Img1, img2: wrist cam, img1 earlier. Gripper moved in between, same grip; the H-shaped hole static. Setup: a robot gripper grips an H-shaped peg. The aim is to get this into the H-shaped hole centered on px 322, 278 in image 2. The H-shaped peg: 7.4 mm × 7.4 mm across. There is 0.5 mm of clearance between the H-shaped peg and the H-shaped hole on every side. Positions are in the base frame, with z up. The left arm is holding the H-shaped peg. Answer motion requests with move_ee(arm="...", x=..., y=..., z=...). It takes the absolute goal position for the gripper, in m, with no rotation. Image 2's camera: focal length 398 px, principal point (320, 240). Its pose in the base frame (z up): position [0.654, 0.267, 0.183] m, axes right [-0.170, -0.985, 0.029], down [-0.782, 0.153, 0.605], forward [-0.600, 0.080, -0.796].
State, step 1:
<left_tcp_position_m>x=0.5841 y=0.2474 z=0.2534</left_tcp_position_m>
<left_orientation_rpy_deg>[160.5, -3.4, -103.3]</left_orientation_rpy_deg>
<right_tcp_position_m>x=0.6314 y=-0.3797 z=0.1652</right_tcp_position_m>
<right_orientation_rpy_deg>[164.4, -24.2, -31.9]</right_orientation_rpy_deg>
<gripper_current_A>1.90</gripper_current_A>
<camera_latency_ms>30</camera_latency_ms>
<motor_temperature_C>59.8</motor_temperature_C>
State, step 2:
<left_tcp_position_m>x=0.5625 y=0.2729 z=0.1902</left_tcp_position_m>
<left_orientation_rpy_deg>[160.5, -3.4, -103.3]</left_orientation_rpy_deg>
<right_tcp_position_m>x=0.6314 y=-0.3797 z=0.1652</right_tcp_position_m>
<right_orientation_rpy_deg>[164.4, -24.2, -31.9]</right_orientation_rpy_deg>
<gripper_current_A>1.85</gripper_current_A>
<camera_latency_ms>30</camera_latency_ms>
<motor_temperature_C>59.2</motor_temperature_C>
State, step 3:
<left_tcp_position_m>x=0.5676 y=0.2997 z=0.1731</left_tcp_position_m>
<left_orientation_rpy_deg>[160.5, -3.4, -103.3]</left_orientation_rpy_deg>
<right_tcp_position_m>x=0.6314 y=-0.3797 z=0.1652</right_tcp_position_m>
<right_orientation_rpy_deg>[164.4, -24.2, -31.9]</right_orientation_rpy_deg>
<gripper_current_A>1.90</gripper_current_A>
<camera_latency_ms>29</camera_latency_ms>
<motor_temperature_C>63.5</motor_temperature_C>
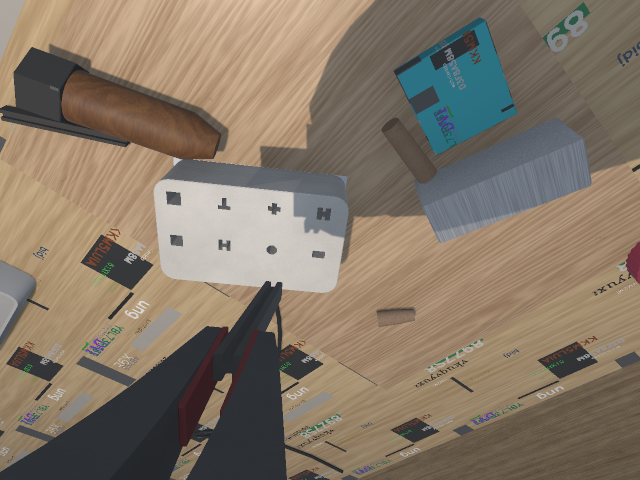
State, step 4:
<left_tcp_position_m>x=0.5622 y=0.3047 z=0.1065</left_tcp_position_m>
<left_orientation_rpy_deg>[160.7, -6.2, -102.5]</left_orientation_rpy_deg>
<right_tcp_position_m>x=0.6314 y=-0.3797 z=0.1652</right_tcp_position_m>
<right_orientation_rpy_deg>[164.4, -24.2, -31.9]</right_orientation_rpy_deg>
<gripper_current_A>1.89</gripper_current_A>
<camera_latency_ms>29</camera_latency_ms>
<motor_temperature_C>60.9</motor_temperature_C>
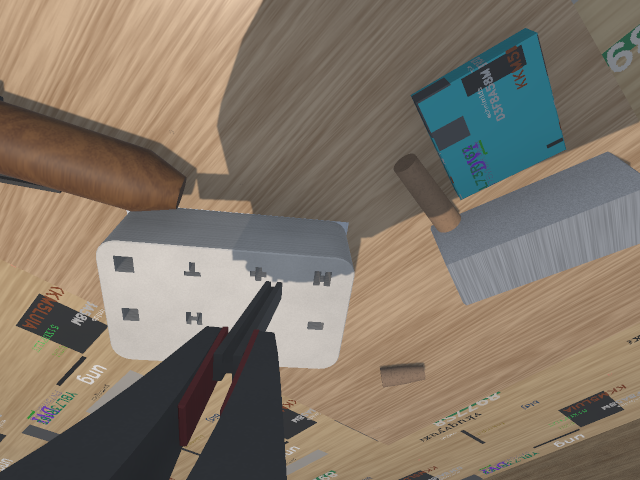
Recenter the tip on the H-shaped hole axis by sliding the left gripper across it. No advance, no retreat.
move_ee(arm="left", x=0.5547, y=0.2832, z=0.1066)

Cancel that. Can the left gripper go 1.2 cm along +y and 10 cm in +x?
move_ee(arm="left", x=0.6622, y=0.3167, z=0.1065)

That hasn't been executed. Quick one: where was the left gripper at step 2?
x=0.5625 y=0.2729 z=0.1902
